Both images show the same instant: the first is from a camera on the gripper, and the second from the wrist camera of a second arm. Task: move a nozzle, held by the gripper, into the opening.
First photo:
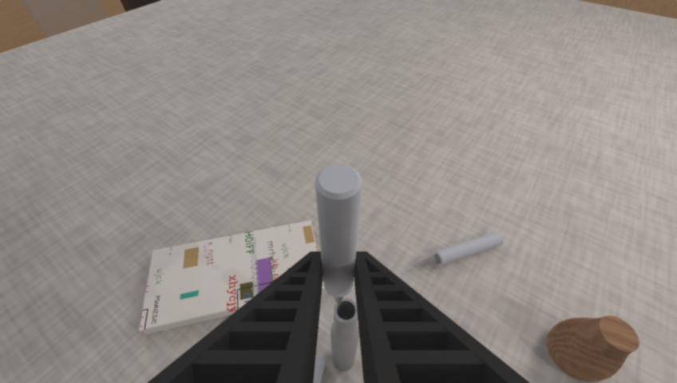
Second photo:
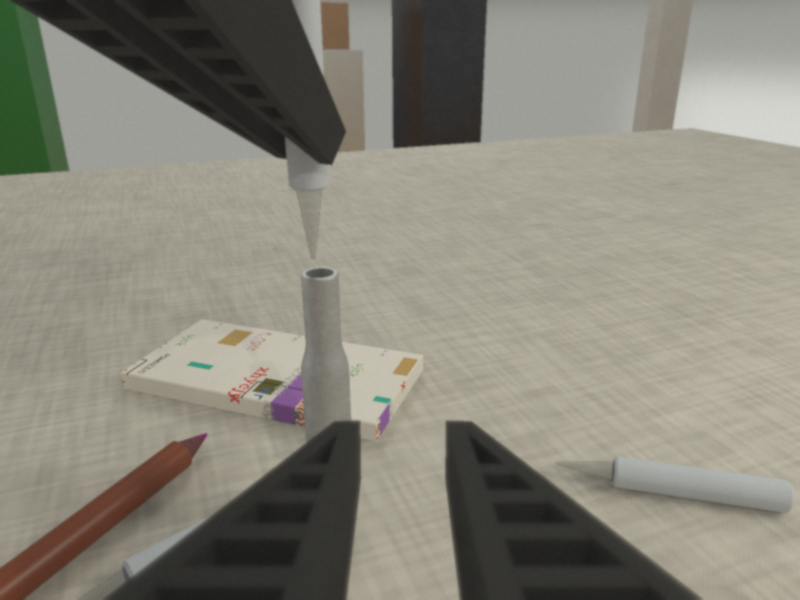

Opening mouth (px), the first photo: x=346, y=310
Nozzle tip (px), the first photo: x=338, y=304
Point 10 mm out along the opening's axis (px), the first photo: x=346, y=301
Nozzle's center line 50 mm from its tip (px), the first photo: x=338, y=245
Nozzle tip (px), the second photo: x=313, y=258
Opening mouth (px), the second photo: x=319, y=273
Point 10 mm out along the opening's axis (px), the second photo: x=317, y=240
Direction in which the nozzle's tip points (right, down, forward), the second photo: [0.00, 0.92, 0.39]
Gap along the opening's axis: 3.4 mm
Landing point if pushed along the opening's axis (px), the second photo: x=313, y=269
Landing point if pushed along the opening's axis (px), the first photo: x=338, y=307
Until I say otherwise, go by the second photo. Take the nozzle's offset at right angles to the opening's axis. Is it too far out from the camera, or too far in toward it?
Too far out from the camera, 3.2 mm.
